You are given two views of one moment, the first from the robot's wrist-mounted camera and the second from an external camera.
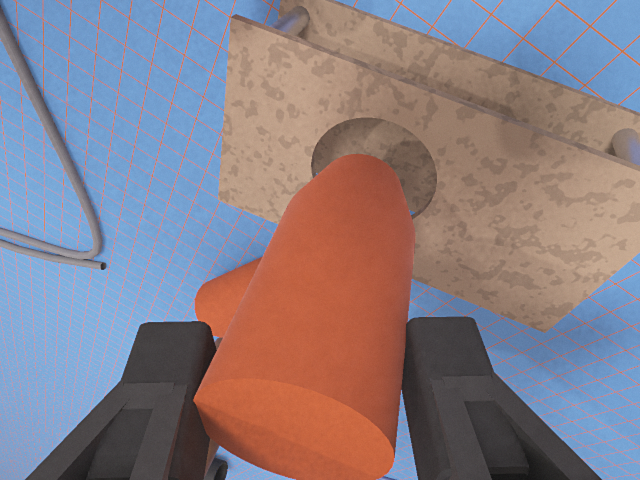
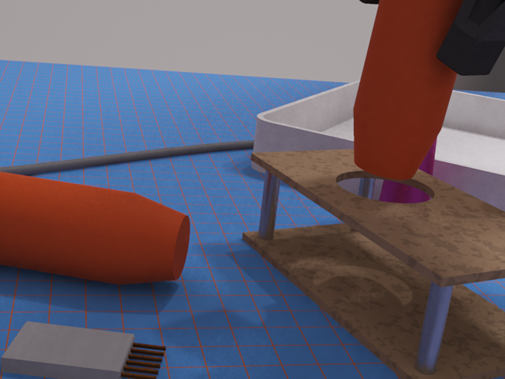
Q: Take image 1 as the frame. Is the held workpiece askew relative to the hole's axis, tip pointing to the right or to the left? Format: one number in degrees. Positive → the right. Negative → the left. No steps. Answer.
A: -4.4
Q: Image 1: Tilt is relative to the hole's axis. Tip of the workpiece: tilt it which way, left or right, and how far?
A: 4.4° to the right
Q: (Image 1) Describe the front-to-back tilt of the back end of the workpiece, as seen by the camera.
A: Leaning toward the camera
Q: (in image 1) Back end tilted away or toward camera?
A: toward
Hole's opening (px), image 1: (371, 177)
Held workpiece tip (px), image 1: (360, 190)
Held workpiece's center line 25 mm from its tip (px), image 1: (337, 270)
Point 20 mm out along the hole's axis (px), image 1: (347, 234)
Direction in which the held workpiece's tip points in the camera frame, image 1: [0.22, -0.64, 0.74]
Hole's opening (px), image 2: (384, 186)
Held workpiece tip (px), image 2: (383, 167)
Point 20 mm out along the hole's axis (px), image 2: (396, 118)
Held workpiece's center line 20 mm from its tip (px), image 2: (401, 100)
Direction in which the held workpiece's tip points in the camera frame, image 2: [-0.19, 0.92, 0.36]
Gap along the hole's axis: 5.2 mm
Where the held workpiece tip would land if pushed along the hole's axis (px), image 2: (381, 185)
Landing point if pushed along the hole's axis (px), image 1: (365, 177)
